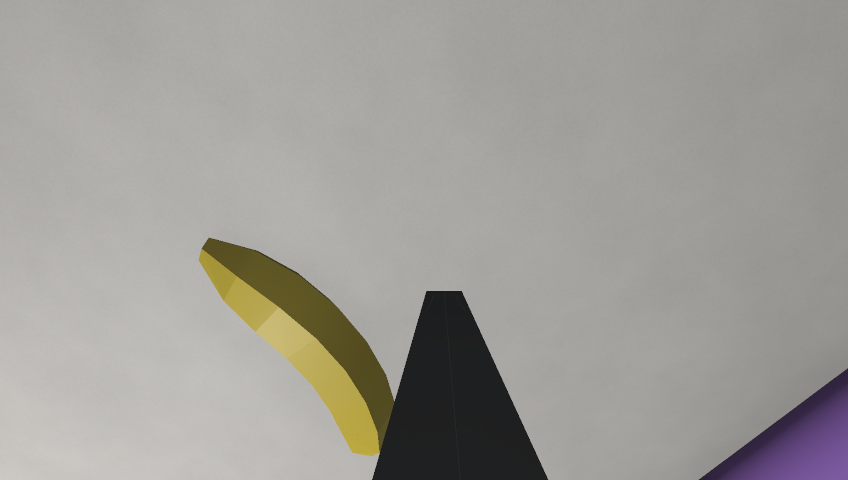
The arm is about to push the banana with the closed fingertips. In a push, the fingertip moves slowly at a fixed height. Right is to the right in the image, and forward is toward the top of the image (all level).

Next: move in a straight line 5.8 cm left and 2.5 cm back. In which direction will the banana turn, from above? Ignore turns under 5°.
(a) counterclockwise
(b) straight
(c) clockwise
a

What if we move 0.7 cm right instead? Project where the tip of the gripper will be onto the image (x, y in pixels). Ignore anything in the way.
(462, 296)

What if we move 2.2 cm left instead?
(381, 297)
